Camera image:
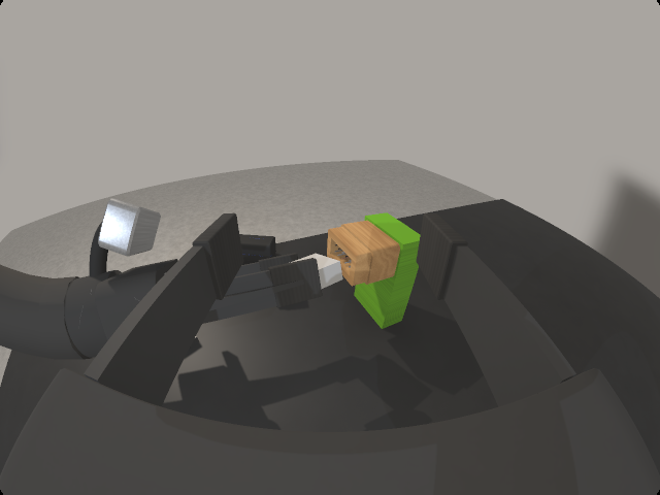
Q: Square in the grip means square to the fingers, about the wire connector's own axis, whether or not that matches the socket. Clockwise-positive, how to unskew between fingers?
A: -8°

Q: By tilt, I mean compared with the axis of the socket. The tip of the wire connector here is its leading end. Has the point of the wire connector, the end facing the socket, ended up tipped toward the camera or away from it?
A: Away from it

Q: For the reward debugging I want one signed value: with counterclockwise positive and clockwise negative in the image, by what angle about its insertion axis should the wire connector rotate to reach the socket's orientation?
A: -18°

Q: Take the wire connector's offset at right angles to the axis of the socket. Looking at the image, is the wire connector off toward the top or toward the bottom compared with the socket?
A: It's off toward the bottom of the image.

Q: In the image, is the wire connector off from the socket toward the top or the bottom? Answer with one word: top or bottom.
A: bottom

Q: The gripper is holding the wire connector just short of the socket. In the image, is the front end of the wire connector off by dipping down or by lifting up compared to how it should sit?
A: up

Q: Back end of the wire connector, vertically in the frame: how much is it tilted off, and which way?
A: 8°, down

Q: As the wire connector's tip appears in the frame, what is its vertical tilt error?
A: Tip tilted up
